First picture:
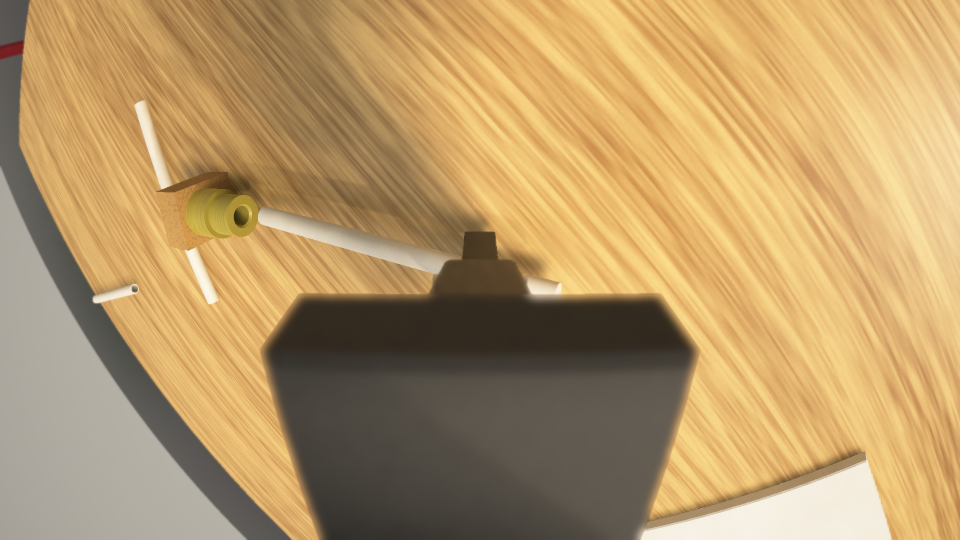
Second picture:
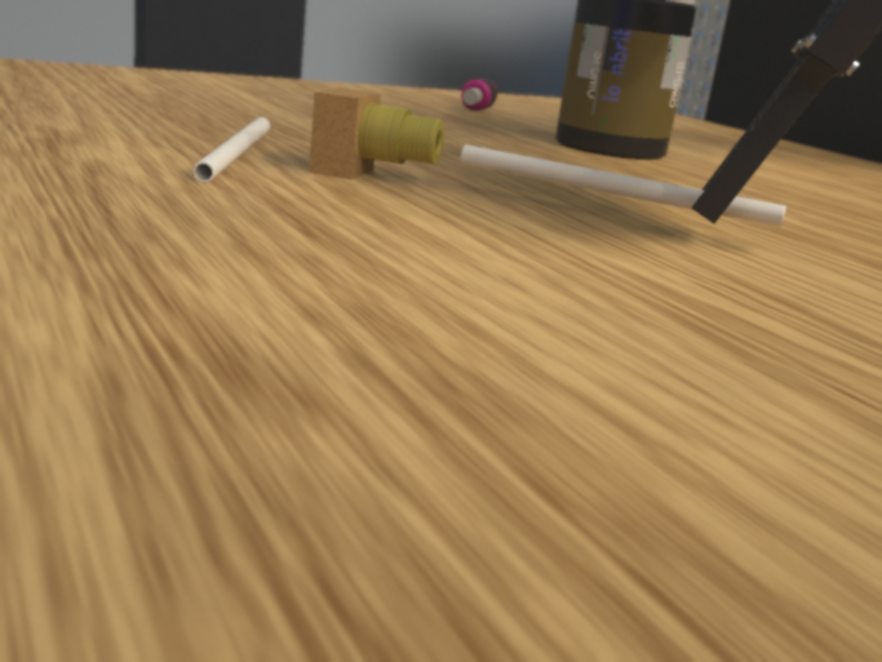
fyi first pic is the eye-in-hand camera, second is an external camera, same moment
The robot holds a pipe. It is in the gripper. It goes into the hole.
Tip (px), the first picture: (264, 215)
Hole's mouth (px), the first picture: (242, 216)
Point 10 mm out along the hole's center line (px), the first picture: (257, 217)
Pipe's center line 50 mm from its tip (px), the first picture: (362, 242)
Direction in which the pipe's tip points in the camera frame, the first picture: [-0.91, -0.24, 0.34]
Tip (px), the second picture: (464, 154)
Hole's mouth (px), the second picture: (438, 142)
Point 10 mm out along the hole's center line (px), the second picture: (463, 146)
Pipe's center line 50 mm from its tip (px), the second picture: (589, 178)
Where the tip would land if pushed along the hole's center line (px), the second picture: (437, 150)
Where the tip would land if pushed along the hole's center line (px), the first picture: (248, 213)
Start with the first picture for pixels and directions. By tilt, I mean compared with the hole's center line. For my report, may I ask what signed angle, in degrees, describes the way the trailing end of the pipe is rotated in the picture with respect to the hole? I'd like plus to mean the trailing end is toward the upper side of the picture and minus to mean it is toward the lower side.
-6°
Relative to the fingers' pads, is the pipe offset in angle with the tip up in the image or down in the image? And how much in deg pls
Up, 5 degrees
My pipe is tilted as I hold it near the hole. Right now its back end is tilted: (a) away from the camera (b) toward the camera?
a
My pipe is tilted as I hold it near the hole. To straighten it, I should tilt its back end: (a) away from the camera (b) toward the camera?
b
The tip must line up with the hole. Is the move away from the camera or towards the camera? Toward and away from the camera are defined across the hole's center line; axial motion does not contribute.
Towards
